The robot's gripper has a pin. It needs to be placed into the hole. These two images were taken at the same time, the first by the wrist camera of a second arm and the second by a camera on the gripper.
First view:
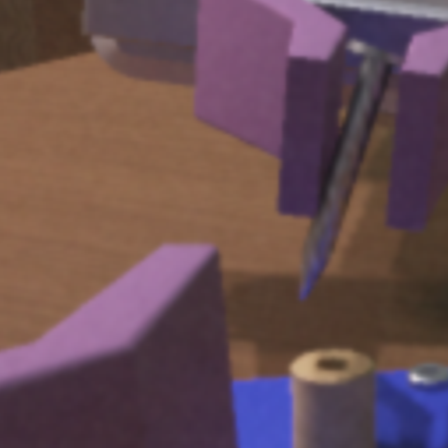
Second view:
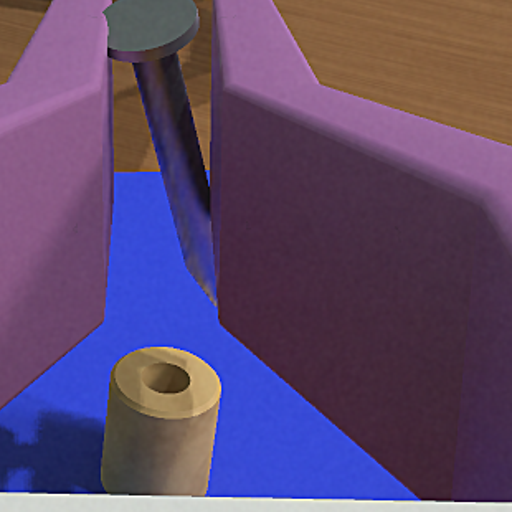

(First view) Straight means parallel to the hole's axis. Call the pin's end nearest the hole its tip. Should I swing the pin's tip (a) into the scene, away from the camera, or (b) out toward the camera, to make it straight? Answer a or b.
a
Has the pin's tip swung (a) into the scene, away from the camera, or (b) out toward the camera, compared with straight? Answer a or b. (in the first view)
b
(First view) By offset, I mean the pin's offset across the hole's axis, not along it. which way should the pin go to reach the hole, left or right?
right
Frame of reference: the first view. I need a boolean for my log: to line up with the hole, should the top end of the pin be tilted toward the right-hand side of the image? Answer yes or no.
no
